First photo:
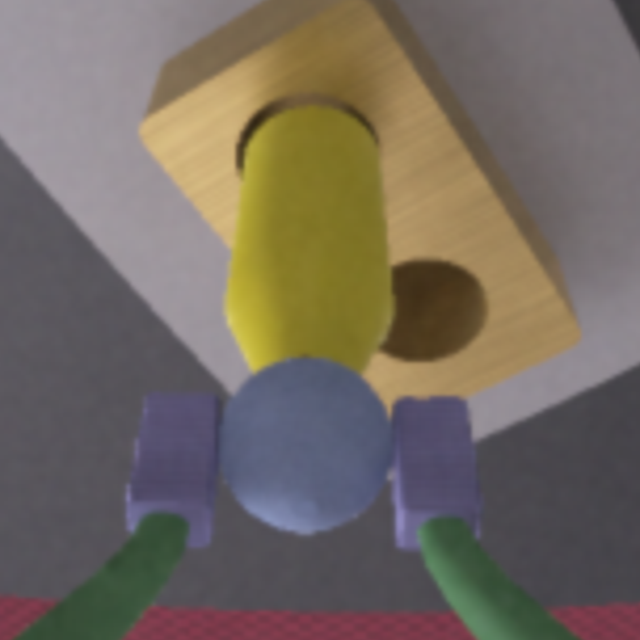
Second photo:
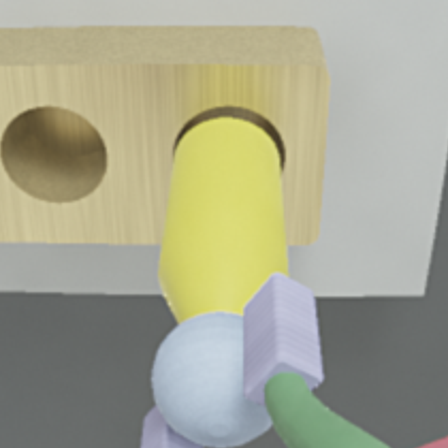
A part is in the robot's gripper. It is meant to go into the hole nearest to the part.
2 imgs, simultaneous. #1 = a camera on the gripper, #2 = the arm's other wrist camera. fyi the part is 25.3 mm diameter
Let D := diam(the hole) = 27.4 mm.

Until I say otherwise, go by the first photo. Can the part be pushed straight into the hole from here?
Not yet. Shift the part 0.9 mm left. Then guide it straight in.
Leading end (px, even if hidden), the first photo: [313, 166]
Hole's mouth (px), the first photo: [308, 158]
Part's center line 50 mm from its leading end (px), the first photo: [308, 338]
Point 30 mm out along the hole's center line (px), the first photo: [305, 250]
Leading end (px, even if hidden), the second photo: [226, 164]
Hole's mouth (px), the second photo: [229, 157]
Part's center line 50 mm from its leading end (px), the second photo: [222, 298]
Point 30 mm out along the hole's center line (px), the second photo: [227, 227]
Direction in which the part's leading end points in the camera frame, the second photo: [0.00, -0.52, 0.85]
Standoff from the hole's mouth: 2.5 mm
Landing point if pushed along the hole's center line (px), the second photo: [226, 159]
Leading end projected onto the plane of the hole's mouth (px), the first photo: [313, 159]
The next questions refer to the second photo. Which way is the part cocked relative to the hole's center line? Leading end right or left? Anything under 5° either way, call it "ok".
ok
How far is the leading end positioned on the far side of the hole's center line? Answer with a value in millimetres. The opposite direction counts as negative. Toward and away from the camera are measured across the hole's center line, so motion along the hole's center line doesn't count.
0.8
